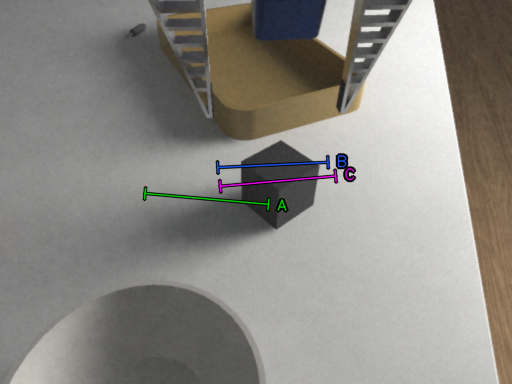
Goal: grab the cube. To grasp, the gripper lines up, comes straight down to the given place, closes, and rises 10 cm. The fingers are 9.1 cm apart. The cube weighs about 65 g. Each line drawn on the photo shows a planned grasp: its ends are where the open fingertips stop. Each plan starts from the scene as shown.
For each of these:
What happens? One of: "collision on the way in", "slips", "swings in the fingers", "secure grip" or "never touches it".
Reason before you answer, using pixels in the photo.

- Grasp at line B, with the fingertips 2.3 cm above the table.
Open fingertips: (217, 167) and (327, 162)
Way in: clear.
The fingers overlap it by 1.9 cm from their tips.
They meet a corner or a slope.
That's too steep for friction to hold.
Answer: slips

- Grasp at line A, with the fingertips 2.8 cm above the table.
Open fingertips: (145, 193) and (268, 204)
Way in: a finger hits the cube at (273, 186).
Answer: collision on the way in
